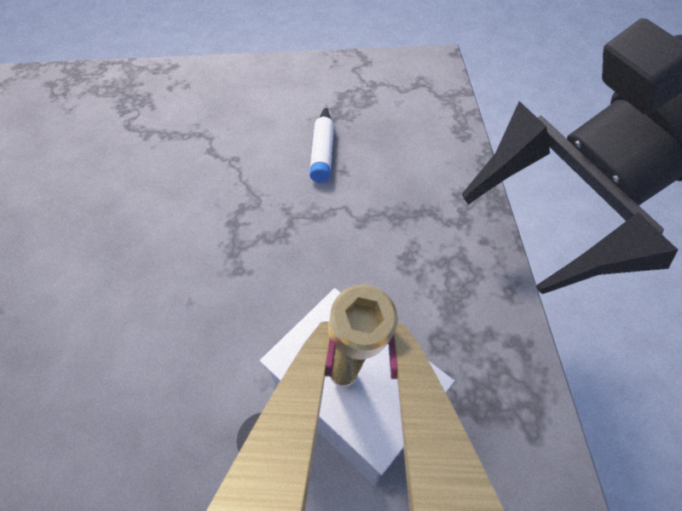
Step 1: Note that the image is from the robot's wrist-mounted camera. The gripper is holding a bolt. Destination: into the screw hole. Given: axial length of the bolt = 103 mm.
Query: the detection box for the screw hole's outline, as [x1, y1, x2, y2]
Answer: [329, 358, 358, 386]
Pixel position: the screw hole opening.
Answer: (343, 372)
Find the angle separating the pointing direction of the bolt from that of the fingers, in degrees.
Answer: 44
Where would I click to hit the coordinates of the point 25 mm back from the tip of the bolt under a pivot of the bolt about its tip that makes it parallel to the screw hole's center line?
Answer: (342, 353)
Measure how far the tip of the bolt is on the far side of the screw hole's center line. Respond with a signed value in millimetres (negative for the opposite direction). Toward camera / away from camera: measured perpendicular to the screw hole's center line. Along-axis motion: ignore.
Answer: -1
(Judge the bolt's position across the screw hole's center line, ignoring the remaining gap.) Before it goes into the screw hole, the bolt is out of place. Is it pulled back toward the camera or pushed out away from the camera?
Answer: Pulled back
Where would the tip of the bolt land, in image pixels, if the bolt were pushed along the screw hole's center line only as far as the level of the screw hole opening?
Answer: (343, 374)
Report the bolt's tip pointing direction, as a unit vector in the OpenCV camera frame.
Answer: [-0.08, 0.42, 0.90]
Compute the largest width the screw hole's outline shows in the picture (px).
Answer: 29
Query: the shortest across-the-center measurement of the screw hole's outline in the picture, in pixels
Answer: 28
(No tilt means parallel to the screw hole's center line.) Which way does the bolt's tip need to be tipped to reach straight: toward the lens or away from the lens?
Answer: Toward the lens, by 10°.
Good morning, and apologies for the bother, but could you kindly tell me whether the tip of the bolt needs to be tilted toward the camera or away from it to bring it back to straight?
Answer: Toward
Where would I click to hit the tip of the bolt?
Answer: (343, 371)
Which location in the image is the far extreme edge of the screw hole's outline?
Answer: (342, 358)
